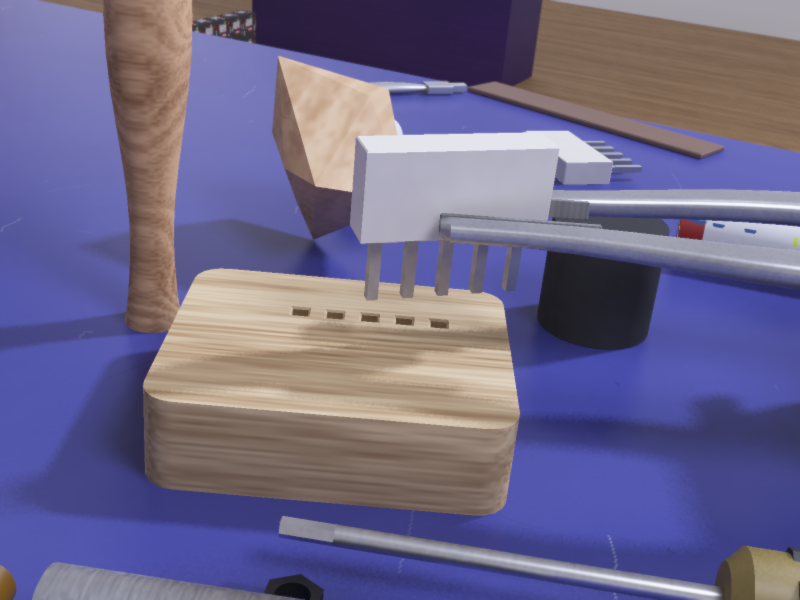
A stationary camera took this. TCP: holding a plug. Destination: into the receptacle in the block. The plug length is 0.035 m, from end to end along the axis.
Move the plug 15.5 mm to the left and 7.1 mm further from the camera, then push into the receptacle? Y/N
No. Swing the plug's top 3 degrees further from the camera, pivoting on its leading end. Turn it 18 degrees clockwise, as seen from its top. Then make that move, and push it straight in.
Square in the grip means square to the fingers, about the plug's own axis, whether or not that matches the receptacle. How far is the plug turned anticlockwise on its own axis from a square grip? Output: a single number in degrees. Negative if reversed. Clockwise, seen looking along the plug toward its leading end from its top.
18
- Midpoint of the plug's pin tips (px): (441,293)
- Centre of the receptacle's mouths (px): (369,317)
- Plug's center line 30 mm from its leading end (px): (456,165)
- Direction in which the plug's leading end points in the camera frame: [-0.08, 0.87, 0.48]
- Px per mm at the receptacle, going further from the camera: 1.9
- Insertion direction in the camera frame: [-0.09, 0.90, 0.43]
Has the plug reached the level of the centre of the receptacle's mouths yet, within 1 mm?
No
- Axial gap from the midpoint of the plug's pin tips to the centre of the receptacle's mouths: 11.1 mm
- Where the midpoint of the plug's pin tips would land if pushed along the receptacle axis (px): (435,337)
